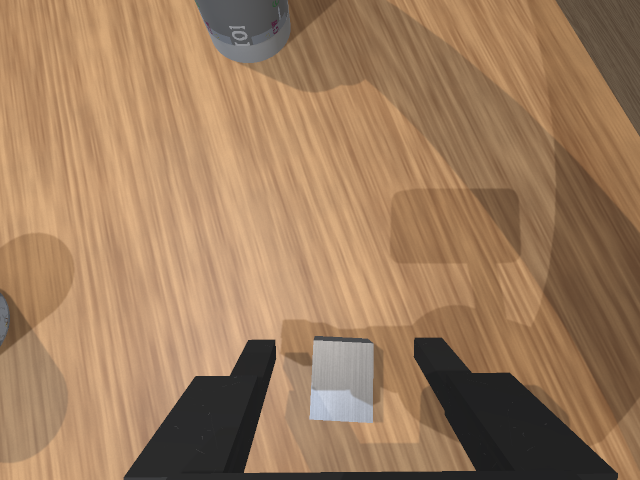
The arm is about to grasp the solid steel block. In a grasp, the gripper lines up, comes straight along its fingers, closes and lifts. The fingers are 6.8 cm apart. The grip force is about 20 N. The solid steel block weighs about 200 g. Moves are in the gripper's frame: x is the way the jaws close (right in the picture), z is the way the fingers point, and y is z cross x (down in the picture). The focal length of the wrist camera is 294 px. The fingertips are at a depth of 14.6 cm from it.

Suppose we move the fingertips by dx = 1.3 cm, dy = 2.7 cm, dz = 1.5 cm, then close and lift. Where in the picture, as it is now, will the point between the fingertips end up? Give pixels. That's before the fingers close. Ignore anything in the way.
[366, 378]

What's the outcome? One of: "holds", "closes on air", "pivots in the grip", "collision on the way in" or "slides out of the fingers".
holds

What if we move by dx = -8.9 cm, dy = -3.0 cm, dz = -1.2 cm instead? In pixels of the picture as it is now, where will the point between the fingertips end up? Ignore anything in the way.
[145, 300]

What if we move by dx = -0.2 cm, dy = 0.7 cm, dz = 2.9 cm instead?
[338, 334]

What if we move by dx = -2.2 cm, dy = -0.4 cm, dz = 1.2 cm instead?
[301, 330]

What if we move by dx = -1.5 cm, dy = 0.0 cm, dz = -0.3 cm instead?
[314, 350]
